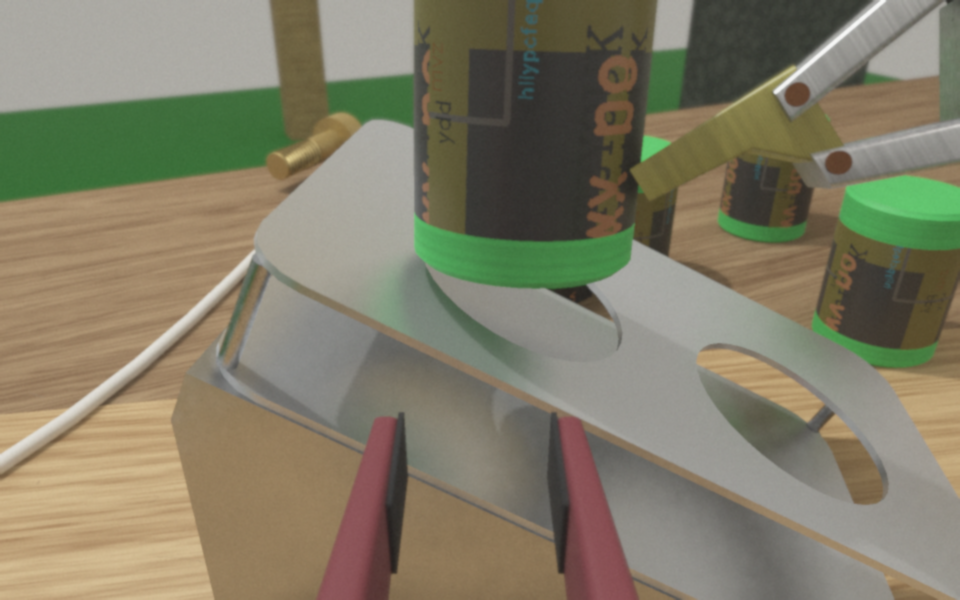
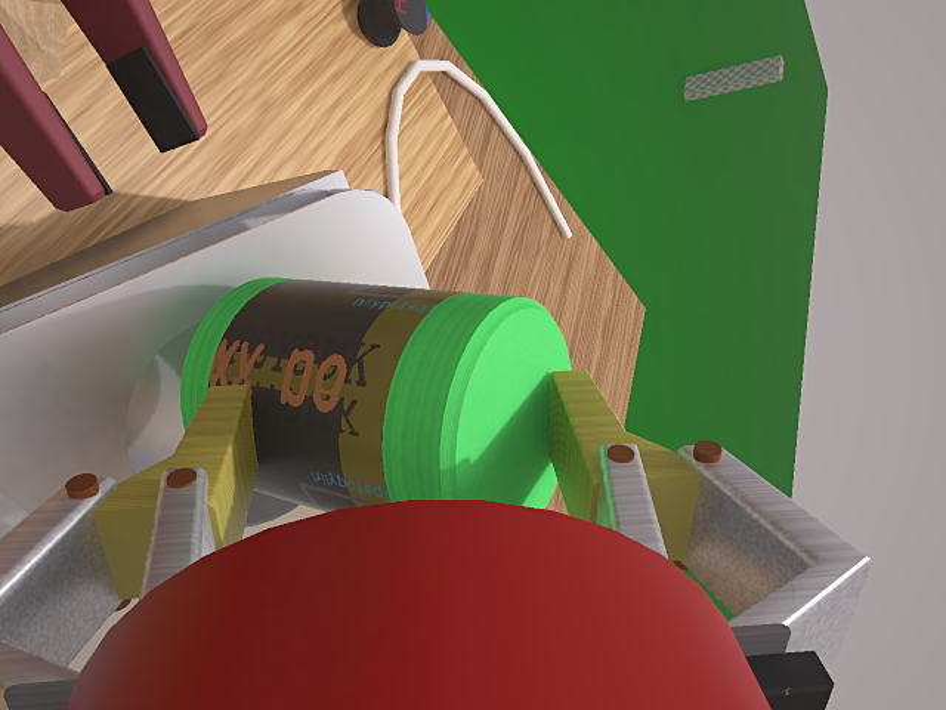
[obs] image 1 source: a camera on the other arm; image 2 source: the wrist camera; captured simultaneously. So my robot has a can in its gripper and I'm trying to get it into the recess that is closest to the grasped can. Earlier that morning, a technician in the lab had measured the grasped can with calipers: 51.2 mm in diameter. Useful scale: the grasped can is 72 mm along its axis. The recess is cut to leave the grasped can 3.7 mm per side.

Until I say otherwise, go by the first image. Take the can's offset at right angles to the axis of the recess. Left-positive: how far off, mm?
4.3 mm

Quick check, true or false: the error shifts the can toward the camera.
True

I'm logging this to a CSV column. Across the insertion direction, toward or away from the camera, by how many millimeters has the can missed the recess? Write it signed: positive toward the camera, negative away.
13.0

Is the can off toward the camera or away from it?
toward

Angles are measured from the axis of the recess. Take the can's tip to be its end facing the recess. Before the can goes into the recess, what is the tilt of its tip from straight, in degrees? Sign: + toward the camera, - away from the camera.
+5°

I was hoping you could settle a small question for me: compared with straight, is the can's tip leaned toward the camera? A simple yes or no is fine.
Yes

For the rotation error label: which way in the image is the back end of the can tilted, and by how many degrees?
Left, 26°
